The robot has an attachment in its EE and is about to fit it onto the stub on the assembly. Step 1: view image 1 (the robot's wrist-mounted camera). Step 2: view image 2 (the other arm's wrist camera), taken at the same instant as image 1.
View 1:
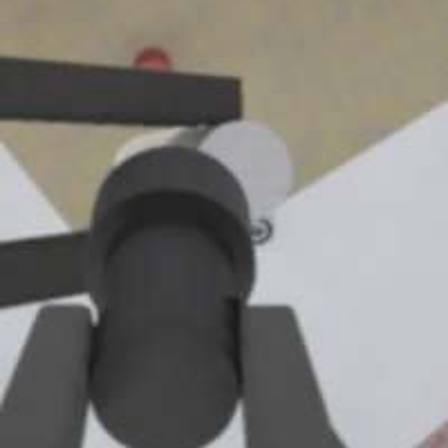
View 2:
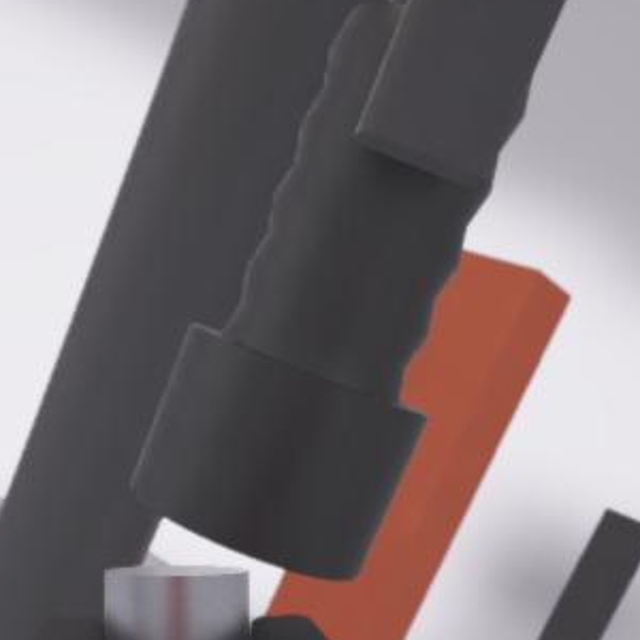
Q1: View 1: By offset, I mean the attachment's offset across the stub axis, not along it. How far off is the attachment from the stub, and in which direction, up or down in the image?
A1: 8.6 mm down
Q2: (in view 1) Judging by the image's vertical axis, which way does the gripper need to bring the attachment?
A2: Up
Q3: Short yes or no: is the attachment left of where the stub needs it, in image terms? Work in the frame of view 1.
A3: Yes
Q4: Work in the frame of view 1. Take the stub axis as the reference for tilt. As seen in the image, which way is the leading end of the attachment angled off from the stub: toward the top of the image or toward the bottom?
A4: top
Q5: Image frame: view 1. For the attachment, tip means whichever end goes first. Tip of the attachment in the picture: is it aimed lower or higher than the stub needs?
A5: higher
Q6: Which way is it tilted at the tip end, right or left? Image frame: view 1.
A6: right
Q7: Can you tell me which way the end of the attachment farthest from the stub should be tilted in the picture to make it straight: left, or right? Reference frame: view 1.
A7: Right
